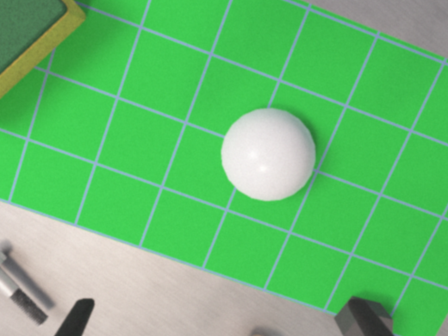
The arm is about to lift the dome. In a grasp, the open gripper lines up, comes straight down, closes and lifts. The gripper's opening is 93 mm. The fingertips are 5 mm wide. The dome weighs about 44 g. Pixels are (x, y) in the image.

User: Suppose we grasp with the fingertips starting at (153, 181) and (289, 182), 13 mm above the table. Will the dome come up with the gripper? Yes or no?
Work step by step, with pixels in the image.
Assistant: Way in: a finger hits the dome at (294, 185).
Answer: No
